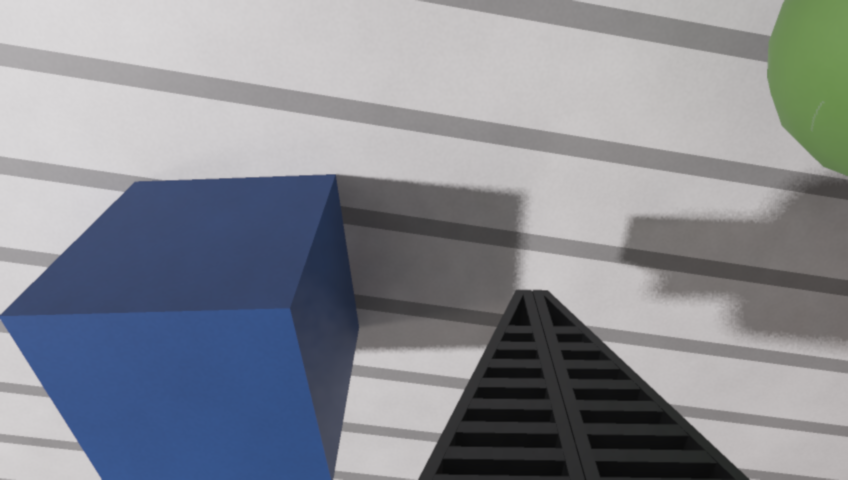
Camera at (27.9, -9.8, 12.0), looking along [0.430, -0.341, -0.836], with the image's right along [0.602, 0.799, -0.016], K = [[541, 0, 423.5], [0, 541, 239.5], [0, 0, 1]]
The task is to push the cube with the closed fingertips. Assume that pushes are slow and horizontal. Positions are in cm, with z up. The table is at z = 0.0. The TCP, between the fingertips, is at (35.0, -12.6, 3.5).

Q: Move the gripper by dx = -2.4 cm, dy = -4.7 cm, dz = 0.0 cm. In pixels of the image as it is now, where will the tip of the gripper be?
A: (282, 344)

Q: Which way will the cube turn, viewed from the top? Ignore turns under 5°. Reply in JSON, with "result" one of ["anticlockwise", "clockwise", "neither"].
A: {"result": "neither"}

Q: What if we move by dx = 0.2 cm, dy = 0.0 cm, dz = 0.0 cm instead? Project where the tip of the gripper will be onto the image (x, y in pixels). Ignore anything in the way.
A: (532, 321)

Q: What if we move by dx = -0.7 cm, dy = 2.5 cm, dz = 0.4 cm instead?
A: (633, 243)

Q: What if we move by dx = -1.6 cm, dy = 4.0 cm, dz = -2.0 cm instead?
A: (647, 110)

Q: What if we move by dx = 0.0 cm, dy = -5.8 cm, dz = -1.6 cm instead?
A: (331, 372)
